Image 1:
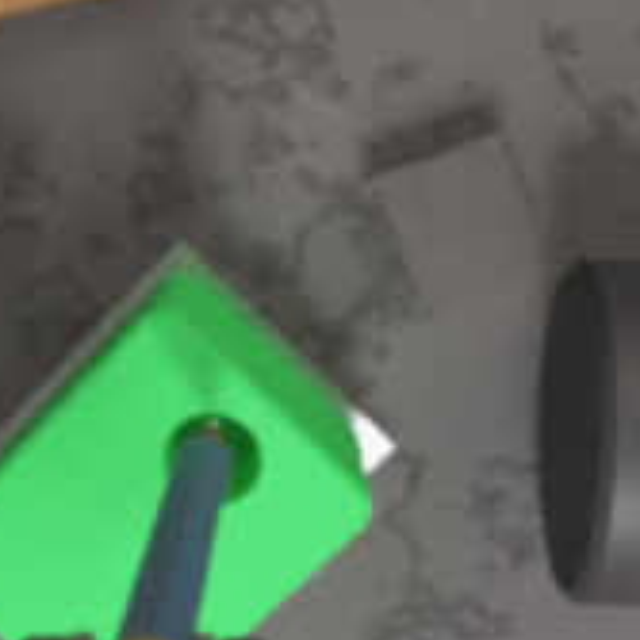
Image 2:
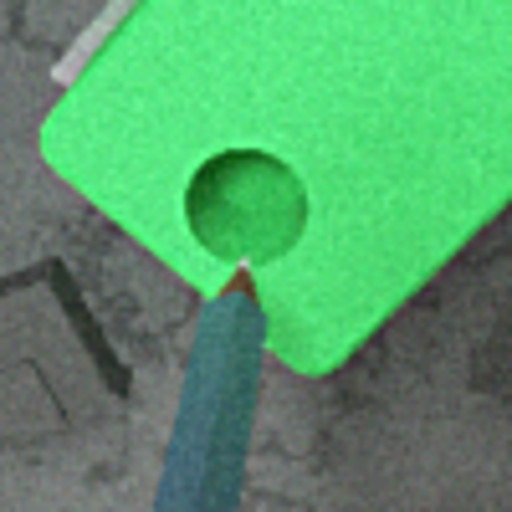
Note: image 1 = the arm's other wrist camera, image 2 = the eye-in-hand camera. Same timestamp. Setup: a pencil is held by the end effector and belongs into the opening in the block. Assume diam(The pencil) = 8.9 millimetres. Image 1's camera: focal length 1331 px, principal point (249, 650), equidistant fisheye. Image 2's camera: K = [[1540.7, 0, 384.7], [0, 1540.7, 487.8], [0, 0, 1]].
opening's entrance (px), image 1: (212, 460)
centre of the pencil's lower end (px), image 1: (213, 425)
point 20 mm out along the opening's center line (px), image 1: (203, 503)
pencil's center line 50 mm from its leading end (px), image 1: (182, 539)
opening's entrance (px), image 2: (246, 208)
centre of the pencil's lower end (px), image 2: (245, 262)
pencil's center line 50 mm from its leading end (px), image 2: (206, 455)
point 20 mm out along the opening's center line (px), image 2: (230, 268)
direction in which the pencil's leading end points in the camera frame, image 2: [0.00, -0.51, 0.86]
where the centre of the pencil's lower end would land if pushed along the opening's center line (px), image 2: (247, 256)
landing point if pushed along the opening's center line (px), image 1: (213, 421)
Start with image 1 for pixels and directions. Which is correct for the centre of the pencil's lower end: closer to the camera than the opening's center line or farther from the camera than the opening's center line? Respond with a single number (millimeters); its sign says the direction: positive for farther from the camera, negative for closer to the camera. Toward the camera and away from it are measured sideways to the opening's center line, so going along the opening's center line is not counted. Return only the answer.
-6.4
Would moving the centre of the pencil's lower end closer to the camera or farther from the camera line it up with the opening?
farther
